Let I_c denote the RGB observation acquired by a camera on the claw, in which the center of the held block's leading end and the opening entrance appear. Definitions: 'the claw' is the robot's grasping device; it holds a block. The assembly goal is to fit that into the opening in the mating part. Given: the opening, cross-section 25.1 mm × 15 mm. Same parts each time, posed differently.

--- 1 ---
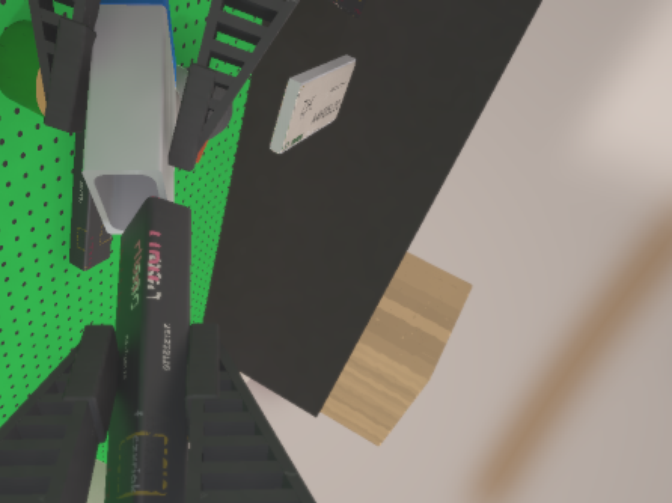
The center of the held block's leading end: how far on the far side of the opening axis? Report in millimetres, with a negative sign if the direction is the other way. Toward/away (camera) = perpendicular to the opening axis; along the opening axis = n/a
2.1
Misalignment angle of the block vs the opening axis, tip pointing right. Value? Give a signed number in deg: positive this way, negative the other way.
0
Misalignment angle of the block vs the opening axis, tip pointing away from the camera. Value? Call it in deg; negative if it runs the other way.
2

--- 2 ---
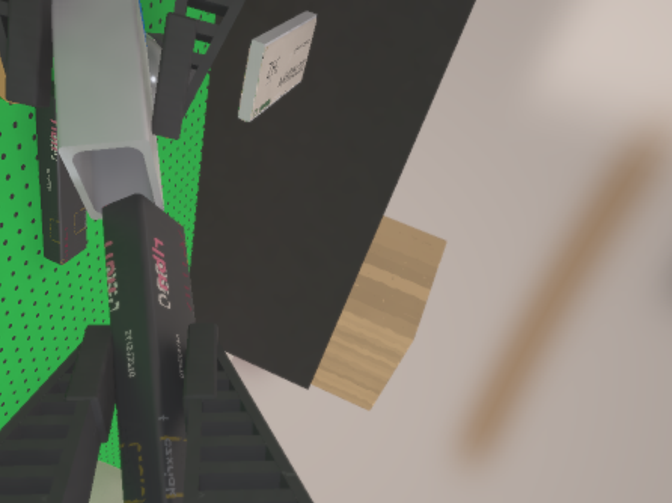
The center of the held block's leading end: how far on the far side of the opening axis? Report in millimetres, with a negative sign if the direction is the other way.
14.8
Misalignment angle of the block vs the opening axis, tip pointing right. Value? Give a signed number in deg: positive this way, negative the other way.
0
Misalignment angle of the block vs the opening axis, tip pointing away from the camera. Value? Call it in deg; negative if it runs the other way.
0

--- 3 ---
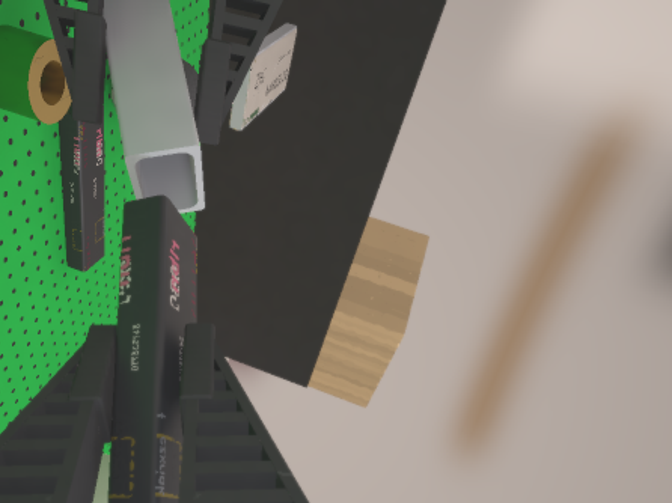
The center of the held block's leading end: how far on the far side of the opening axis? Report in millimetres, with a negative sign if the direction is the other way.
-0.3
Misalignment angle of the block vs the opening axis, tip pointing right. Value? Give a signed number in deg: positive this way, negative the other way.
10
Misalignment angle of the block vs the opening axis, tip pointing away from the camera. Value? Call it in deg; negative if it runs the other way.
2

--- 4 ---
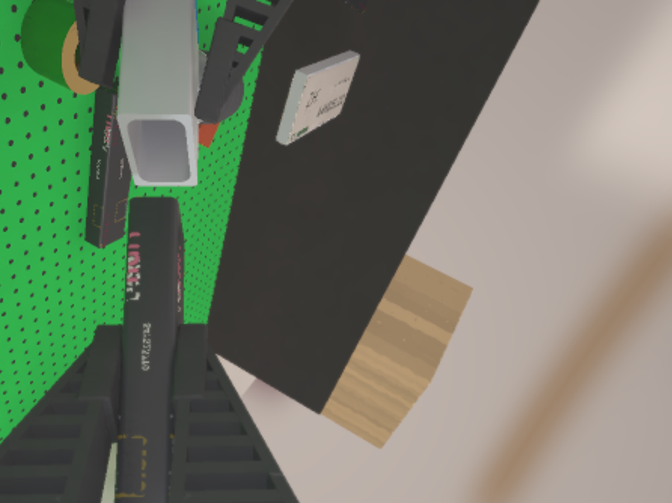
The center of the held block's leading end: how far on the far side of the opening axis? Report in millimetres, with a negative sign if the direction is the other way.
0.0
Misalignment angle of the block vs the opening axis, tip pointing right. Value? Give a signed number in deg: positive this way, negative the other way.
0
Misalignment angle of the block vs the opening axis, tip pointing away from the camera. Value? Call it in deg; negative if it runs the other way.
0

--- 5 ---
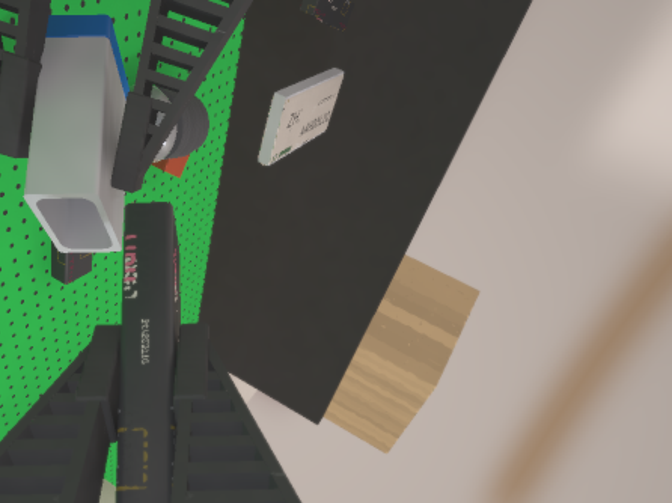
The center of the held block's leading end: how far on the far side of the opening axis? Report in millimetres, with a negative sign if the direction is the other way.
-7.6
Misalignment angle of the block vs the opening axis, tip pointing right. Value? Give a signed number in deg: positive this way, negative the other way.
-1
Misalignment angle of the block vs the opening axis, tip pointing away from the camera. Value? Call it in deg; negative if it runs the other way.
6

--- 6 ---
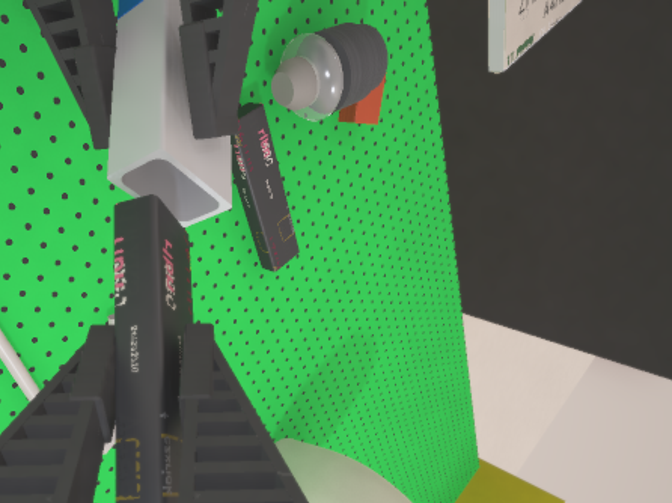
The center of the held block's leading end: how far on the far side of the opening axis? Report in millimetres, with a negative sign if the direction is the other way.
4.4
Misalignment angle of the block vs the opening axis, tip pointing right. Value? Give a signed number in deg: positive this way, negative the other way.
-3
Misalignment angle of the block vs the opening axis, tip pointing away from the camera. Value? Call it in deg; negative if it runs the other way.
0
